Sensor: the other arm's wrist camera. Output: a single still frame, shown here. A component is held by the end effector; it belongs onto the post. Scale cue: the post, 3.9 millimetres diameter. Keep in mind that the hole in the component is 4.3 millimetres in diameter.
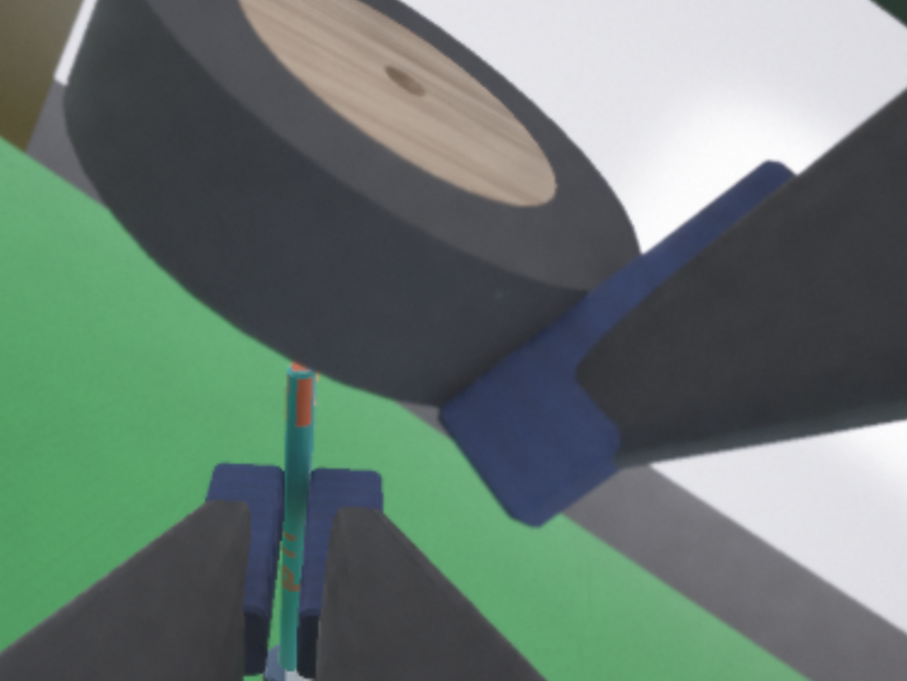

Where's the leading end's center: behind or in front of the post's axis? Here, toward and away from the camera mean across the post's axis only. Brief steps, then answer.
Leading end at (323, 208), post at (302, 367)
Gap along the axis ≈ 27.9 mm
Pushed straight on, it lands at (311, 440)
Its miss has a component of 71.6 px toward the viewer
Scale that way ≈ 4.75 px/mm
Offset = 71.6 / 4.75 = 15.1 mm
So: in front
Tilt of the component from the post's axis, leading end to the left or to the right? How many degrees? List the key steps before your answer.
Leading end at (323, 208)
10 mm back along its center line: (379, 121)
If it were straight, that would be at (328, 101)
The difference has a component of 52.0 px to the right
At about 11.3 px/mm, that's 52.0 / 11.3 = 4.6 mm
Its tail end leans asin(4.6 / 10) = 27° that way, so its leading end points to the left
So: left, 27°
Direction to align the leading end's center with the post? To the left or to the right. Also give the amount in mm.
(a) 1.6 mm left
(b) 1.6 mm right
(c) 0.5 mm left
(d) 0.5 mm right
a
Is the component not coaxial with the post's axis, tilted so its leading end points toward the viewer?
no
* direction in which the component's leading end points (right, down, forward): [-0.49, 0.65, 0.58]
